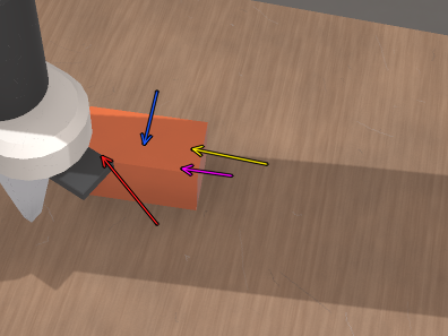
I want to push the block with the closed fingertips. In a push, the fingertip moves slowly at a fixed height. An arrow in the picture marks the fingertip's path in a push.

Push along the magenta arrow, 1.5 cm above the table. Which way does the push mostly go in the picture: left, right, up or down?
left

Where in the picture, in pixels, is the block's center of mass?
(143, 158)

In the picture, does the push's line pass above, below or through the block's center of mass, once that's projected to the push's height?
Through it

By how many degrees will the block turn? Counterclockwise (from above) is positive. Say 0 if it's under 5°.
0
